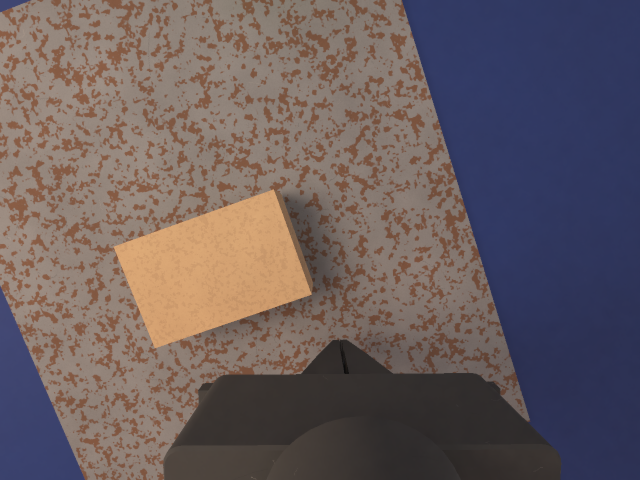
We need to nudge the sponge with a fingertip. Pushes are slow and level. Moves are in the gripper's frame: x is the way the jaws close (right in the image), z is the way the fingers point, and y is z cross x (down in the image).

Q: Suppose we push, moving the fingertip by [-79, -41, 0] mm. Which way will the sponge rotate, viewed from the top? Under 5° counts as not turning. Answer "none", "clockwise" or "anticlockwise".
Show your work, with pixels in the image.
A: The push goes from [339, 345] to [214, 284].
In the image, it goes mostly left.
The center of mass is at [221, 266].
The push's line passes below the center of mass.
Pushing left, below the center of mass, turns it clockwise.
Answer: clockwise

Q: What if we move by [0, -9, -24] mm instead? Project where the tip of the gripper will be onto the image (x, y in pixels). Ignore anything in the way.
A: [342, 349]

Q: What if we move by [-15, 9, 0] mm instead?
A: [316, 359]

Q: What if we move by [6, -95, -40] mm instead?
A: [356, 187]

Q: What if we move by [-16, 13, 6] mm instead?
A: [314, 360]
